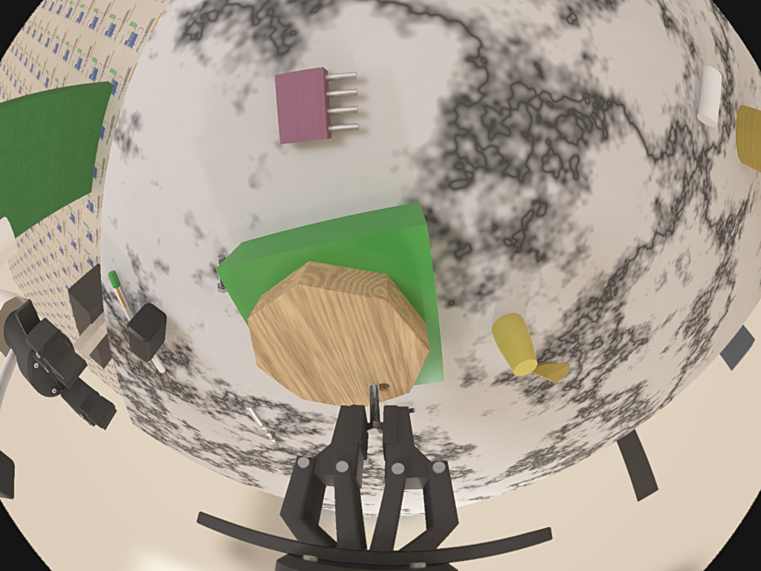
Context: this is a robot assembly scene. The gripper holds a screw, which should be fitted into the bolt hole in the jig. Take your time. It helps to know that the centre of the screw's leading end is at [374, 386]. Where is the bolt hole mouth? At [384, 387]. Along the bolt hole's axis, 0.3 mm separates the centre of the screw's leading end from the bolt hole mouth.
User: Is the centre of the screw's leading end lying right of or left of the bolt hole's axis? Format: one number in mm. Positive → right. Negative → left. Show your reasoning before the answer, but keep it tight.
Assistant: Leading end at [374, 386], bolt hole at [384, 387]
Gap along the axis ≈ 0.3 mm
Pushed straight in, it lands at [374, 386]
Its miss has a component of 9.9 px left
Scale that way ≈ 1.96 px/mm
Offset = 9.9 / 1.96 = 5.1 mm
Final answer: -5.1
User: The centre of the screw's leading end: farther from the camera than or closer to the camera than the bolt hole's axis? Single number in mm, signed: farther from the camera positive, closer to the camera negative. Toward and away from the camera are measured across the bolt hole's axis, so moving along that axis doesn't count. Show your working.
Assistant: Leading end at [374, 386], bolt hole at [384, 387]
Gap along the axis ≈ 0.3 mm
Pushed straight in, it lands at [374, 386]
Its miss has a component of 0.9 px closer to the camera
Scale that way ≈ 1.08 px/mm
Offset = 0.9 / 1.08 = 0.8 mm
Final answer: -0.8
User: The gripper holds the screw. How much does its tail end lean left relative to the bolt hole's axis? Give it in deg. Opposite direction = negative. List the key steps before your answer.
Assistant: Leading end at [374, 386]
20 mm back along its center line: [375, 421]
If it were straight, that would be at [371, 420]
The difference has a component of 3.1 px right
At about 2.16 px/mm, that's 3.1 / 2.16 = 1.4 mm
Its tail end leans asin(1.4 / 20) = 4° that way, so its leading end points left
Final answer: -4
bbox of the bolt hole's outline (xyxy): [378, 384, 389, 390]
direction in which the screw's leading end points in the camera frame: [-0.03, -0.56, 0.83]
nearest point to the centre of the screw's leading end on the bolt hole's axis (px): [384, 387]
